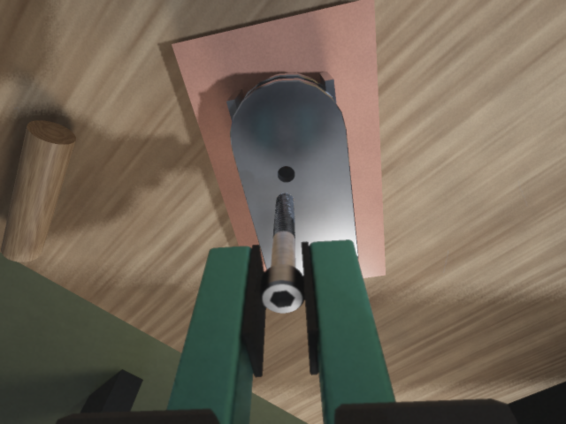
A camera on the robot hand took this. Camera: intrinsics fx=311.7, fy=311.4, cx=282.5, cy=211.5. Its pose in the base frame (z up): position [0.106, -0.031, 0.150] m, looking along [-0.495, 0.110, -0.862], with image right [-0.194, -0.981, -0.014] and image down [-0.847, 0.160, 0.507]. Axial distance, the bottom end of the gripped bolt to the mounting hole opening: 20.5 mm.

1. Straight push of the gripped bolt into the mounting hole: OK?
Yes. It's lined up and straight, so guide it straight in.

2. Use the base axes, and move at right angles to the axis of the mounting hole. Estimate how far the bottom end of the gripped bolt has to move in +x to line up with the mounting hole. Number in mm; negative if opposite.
0.1

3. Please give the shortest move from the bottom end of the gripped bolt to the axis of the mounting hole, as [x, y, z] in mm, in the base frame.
[0.1, -0.3, 0.0]

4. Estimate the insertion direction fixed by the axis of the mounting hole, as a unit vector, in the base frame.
[0.00, 0.00, -1.00]

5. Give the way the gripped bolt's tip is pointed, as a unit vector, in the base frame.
[0.00, 0.00, -1.00]

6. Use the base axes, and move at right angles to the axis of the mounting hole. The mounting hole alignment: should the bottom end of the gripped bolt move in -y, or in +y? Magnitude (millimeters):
-y, 0.3 mm

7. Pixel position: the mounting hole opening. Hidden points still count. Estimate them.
(286, 174)

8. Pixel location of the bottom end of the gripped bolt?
(285, 200)

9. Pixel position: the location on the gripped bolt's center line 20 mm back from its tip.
(284, 236)

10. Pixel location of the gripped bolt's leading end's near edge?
(285, 192)

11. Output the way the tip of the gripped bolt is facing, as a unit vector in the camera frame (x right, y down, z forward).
[0.02, -0.51, 0.86]

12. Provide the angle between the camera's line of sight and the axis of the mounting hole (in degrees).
24 degrees

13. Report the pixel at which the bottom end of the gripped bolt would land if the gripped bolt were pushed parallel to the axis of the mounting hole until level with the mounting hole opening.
(285, 174)
